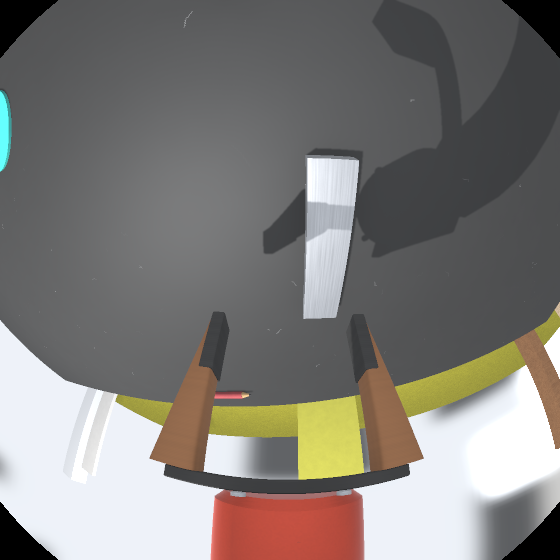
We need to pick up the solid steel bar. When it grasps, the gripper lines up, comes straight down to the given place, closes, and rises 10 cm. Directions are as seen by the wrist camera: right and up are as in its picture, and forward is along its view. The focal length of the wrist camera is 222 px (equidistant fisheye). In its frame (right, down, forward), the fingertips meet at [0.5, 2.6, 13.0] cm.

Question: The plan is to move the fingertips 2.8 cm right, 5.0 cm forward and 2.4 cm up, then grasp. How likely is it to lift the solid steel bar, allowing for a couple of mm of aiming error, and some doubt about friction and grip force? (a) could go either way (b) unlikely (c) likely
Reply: c

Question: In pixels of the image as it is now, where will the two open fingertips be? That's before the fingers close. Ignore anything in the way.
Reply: [275, 280] and [362, 282]
